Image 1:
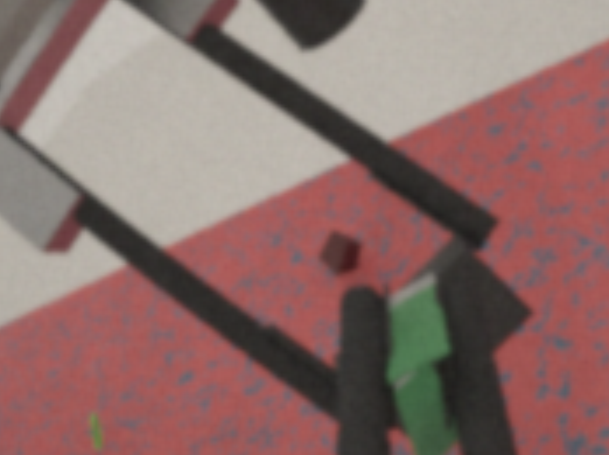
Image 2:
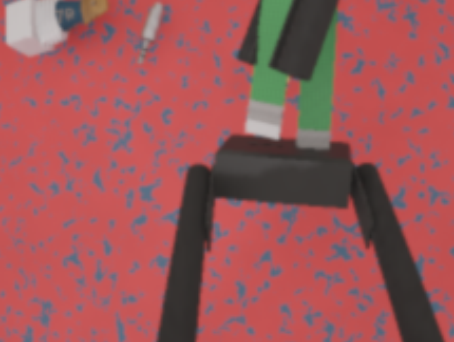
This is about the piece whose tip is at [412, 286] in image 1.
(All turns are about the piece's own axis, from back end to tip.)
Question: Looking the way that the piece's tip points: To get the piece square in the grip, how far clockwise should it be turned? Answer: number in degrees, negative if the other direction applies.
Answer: 31
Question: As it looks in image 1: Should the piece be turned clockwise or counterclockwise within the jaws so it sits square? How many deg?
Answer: Clockwise, 31°
